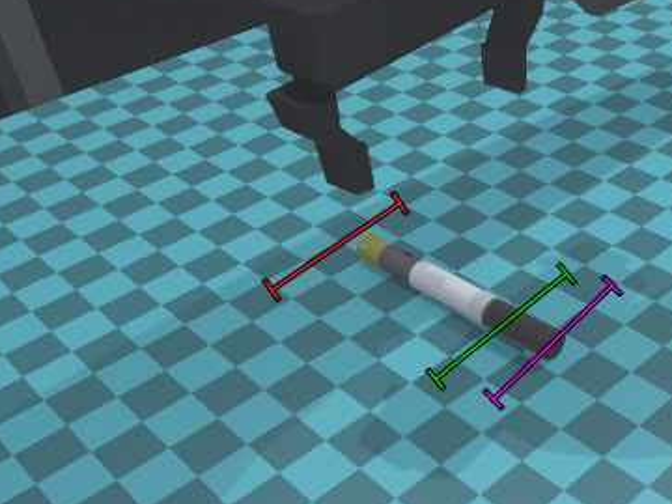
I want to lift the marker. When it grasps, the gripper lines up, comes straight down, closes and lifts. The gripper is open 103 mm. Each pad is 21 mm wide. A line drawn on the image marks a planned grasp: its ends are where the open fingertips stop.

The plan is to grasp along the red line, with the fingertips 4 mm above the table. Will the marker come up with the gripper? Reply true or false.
false
